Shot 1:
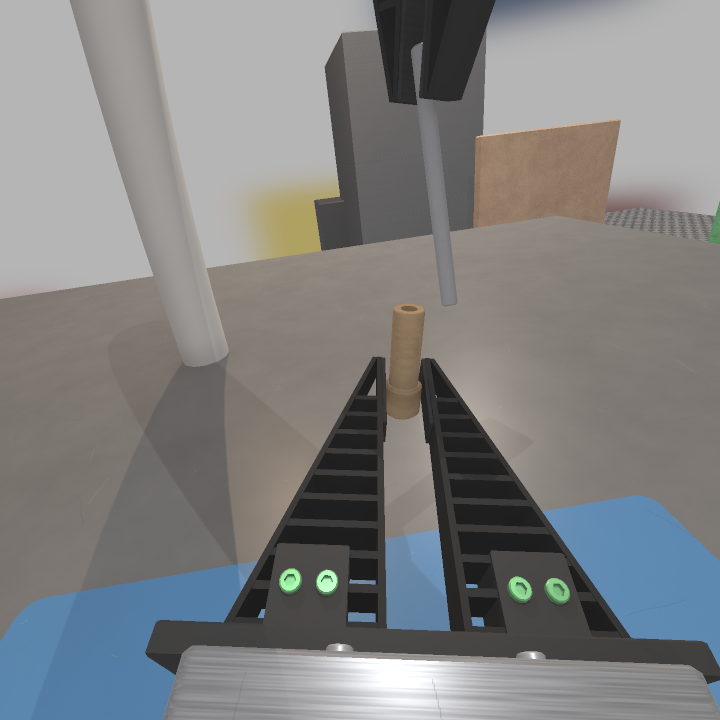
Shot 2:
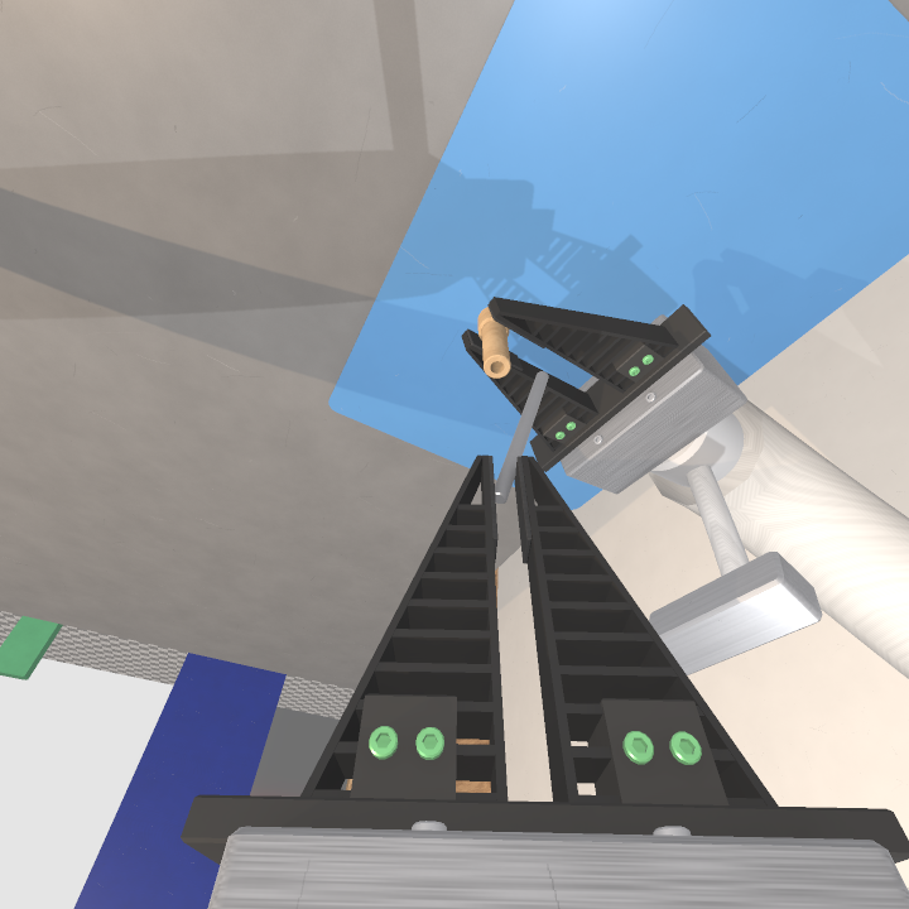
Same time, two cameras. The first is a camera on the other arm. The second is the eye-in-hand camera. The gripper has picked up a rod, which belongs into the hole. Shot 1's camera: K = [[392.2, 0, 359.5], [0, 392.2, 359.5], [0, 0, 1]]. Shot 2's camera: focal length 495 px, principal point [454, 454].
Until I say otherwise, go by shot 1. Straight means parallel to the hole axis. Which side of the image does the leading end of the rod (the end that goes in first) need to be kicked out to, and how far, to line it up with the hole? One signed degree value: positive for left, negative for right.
13°
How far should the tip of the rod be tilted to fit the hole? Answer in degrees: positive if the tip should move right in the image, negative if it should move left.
-13°
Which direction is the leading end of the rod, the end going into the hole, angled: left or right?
right
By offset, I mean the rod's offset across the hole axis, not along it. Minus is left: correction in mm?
-12.3 mm
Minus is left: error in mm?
12.3 mm
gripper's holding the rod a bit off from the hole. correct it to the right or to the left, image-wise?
to the left
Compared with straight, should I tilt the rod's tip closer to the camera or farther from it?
Farther from the camera.
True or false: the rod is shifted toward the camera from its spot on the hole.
True
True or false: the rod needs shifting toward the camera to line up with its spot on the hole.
False
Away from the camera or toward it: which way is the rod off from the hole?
toward
